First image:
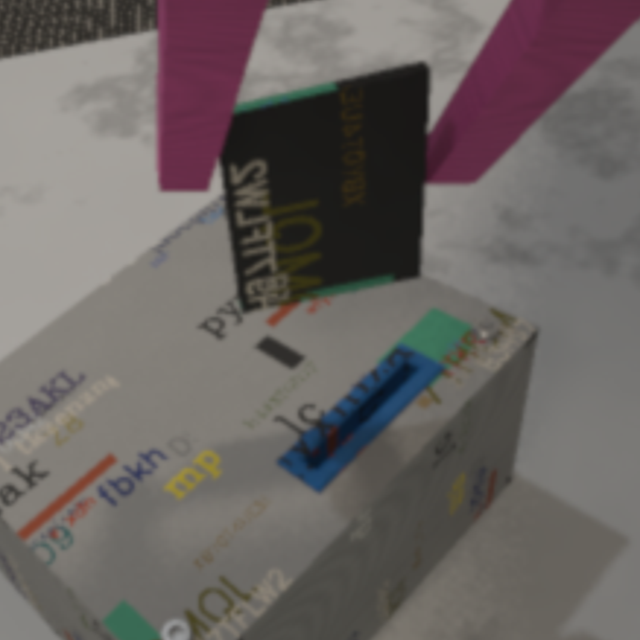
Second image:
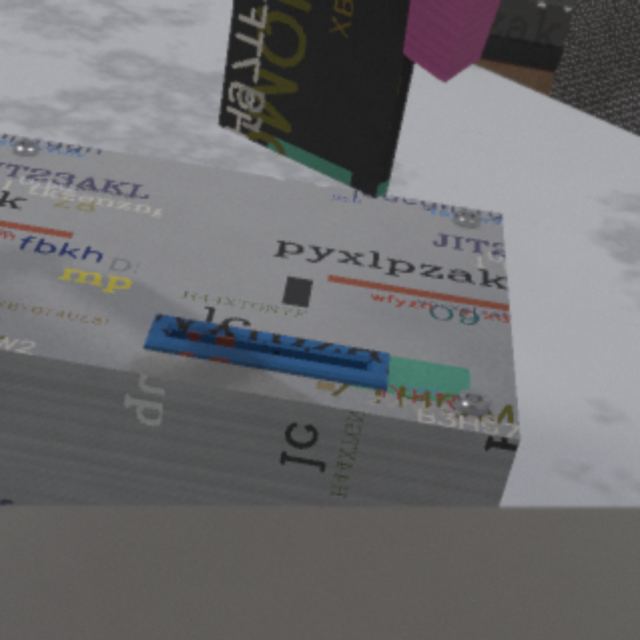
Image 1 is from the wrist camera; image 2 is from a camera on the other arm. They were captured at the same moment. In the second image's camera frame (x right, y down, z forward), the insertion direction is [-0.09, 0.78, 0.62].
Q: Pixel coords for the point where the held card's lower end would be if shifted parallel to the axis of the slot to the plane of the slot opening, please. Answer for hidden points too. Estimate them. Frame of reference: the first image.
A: (332, 394)
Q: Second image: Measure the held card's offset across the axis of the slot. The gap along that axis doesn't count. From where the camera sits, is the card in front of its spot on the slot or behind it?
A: behind
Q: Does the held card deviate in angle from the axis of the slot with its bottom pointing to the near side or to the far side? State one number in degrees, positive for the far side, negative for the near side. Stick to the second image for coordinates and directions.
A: 0
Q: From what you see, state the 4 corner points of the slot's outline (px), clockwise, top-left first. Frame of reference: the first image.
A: (302, 457), (405, 358), (419, 366), (316, 467)
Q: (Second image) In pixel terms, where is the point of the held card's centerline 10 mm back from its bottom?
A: (313, 72)
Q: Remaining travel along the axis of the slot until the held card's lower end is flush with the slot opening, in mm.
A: 22 mm
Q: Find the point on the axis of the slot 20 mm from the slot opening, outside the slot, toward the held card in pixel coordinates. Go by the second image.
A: (294, 192)
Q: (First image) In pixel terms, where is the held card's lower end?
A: (328, 292)
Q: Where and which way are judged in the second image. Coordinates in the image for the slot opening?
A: (269, 346)
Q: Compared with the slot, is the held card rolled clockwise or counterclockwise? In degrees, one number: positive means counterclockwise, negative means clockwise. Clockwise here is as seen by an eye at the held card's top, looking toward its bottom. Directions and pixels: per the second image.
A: -36
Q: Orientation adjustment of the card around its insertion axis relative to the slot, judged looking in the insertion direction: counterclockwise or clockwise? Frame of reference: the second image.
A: counterclockwise
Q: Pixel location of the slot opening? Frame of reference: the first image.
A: (362, 410)
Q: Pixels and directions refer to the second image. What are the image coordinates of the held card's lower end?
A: (299, 159)
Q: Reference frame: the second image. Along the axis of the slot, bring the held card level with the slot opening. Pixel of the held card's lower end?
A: (271, 326)
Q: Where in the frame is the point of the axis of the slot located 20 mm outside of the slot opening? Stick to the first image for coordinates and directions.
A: (361, 316)
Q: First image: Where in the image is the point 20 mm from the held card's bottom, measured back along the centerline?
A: (323, 174)
